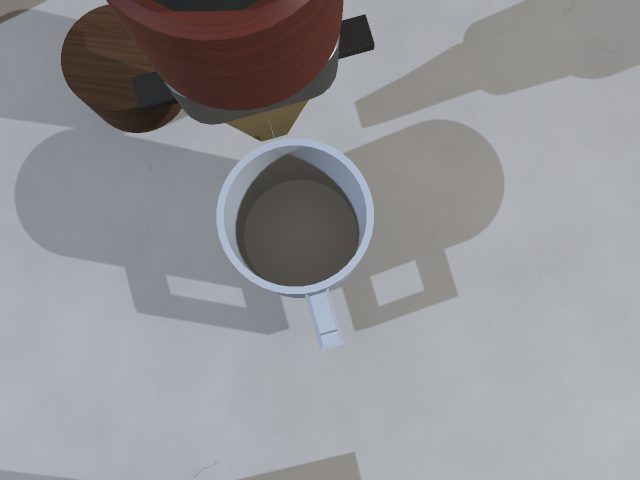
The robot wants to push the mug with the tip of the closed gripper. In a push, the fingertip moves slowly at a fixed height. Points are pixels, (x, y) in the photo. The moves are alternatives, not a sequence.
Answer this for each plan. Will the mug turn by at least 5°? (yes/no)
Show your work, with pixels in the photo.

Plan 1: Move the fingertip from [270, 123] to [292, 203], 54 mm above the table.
Center of mass: [301, 239]
The line of the push goes through the center of mass.
That leaves almost no lever to turn it.
Answer: no

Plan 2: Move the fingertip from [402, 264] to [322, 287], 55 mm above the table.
Center of mass: [301, 239]
Looking along the push, its line passes 29 mm left of the center of mass.
Pushing on the left turns it clockwise.
Answer: yes
